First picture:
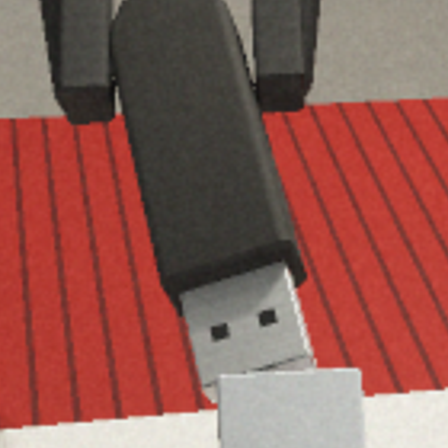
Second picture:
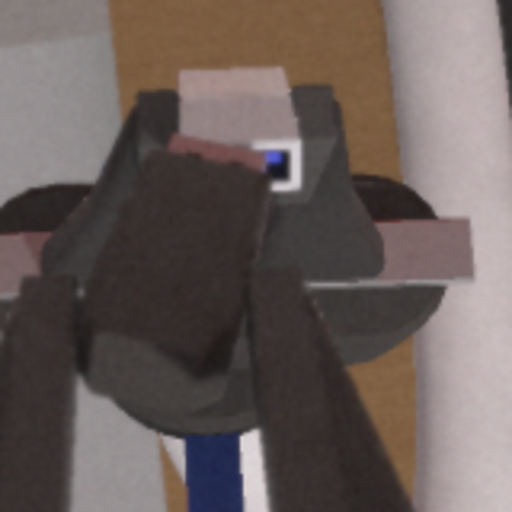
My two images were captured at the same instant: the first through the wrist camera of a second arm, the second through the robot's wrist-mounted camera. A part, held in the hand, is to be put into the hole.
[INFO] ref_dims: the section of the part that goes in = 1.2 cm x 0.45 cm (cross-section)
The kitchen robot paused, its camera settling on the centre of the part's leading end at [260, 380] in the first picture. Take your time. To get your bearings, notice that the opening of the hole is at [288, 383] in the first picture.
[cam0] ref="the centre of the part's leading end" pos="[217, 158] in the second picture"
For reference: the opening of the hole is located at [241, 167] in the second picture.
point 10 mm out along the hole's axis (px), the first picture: [284, 296]
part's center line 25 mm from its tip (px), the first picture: [211, 188]
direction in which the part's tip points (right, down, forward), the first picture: [0.21, 0.84, -0.50]
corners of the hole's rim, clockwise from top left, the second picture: [191, 152], [291, 148], [290, 182], [192, 186]
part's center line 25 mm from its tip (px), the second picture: [187, 245]
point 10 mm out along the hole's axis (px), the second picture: [246, 206]
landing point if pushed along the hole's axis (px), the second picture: [217, 153]
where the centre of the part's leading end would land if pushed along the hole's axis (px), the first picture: [260, 392]

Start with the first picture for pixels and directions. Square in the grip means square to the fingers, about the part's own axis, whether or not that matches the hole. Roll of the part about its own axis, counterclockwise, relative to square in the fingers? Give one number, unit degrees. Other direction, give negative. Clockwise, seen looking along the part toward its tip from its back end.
-11

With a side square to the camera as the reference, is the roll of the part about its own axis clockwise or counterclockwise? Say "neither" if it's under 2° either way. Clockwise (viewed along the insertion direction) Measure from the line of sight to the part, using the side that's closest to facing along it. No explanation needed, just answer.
clockwise

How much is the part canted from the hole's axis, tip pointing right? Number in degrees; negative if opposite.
10

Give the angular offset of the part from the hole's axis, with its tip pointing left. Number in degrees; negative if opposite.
-10

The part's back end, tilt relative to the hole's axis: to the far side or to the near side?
far side

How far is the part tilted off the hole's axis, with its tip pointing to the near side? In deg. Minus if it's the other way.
5

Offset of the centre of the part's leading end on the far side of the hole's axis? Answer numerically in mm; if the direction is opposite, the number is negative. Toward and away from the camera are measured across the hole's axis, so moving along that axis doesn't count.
2.1

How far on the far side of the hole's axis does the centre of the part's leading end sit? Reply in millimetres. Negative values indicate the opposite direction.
2.1

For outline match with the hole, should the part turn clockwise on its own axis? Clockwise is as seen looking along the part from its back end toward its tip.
no

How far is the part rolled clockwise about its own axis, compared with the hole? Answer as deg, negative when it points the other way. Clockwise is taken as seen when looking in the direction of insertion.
10
